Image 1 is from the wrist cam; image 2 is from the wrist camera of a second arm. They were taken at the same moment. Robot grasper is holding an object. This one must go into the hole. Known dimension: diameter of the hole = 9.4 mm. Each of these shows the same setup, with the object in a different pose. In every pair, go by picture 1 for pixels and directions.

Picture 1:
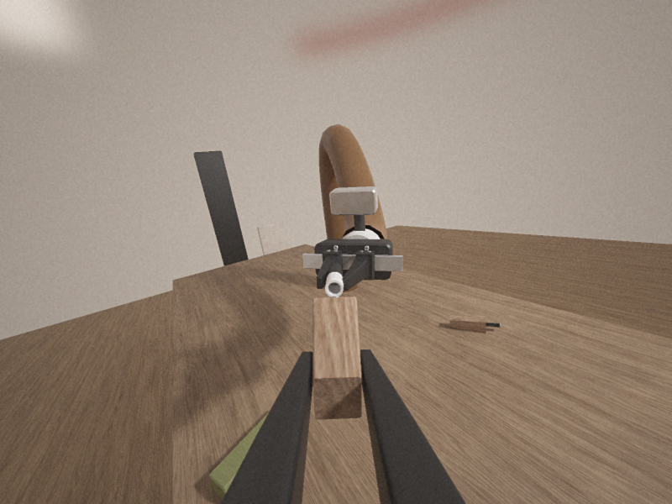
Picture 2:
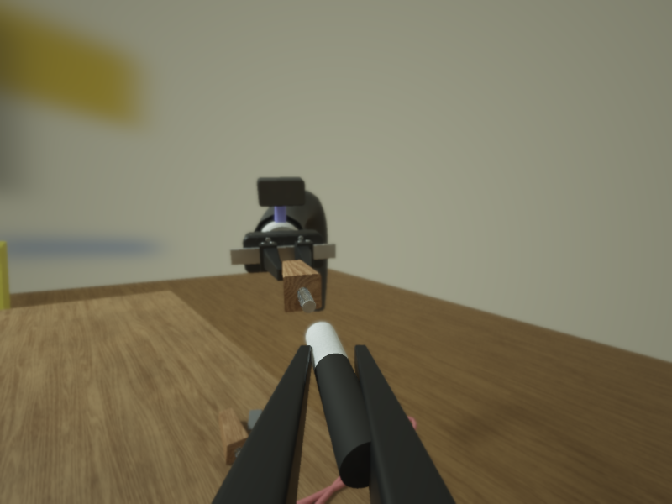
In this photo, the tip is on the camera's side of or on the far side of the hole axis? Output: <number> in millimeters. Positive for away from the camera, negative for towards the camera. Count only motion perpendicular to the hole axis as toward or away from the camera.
-1.2

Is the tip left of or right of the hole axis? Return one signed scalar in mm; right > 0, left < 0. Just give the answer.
+0.9

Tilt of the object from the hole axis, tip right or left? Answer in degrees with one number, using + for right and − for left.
-2
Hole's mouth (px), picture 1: [334, 288]
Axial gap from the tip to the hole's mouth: 28.3 mm

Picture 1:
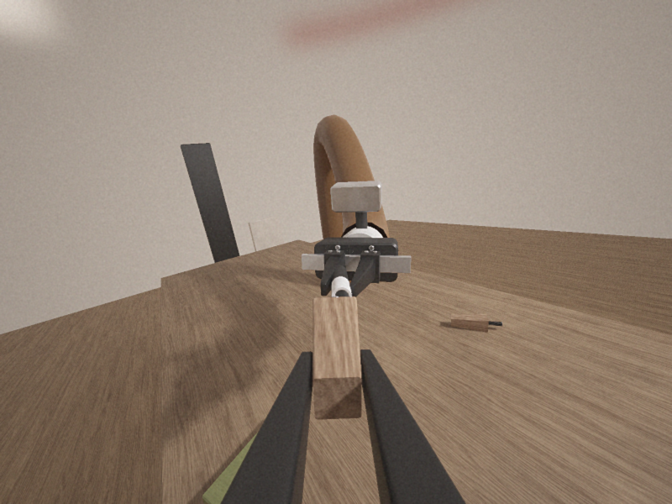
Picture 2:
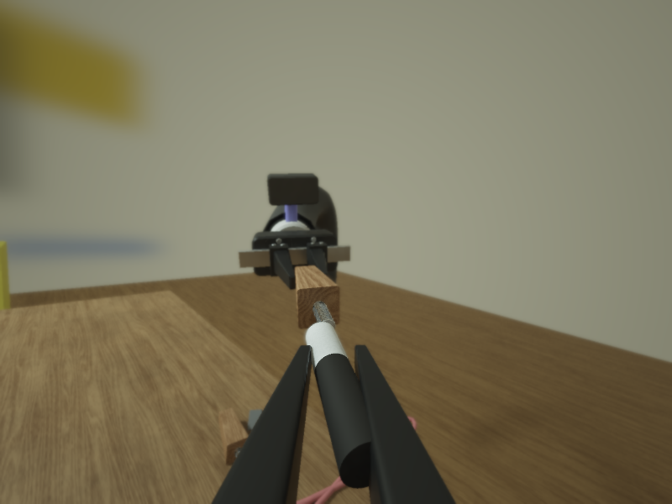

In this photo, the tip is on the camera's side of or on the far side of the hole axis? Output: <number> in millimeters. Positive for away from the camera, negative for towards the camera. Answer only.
0.0

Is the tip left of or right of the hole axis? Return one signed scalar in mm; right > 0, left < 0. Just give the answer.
-4.7

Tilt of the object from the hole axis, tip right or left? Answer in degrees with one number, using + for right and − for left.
0
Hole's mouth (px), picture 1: [341, 297]
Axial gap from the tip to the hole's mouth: 7.0 mm
